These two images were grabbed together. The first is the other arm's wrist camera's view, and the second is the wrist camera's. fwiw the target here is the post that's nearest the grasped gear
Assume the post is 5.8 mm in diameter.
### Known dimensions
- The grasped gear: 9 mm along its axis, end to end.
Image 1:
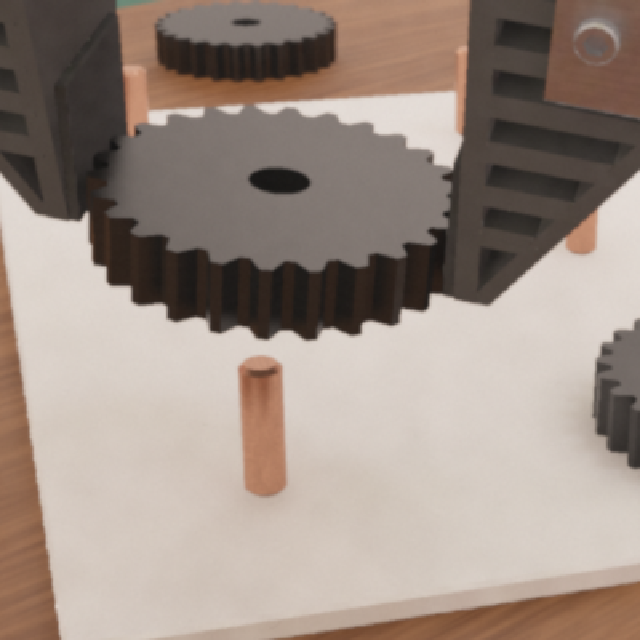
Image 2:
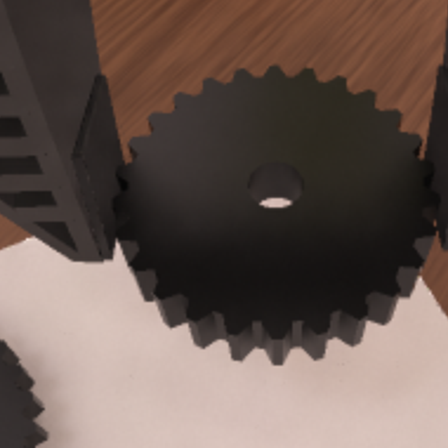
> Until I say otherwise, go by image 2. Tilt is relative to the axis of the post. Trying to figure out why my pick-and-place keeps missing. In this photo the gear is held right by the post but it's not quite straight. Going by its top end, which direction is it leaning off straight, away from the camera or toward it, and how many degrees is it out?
Away from the camera, 3°
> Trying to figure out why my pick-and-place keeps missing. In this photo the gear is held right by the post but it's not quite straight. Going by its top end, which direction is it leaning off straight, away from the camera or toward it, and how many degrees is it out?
Away from the camera, 3°
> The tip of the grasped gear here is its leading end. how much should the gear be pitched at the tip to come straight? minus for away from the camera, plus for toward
-3°
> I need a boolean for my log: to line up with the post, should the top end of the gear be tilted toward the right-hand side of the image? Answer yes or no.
yes
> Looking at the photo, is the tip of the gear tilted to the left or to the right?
To the right.
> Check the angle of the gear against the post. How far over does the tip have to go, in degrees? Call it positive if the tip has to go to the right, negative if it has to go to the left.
-7°
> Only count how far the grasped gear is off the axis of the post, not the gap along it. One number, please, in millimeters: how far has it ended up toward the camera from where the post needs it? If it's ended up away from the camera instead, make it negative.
+3.1 mm
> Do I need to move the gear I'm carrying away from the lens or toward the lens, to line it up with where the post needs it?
I need to move it away from the lens.
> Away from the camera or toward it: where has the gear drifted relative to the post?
Toward it
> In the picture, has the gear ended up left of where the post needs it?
Yes
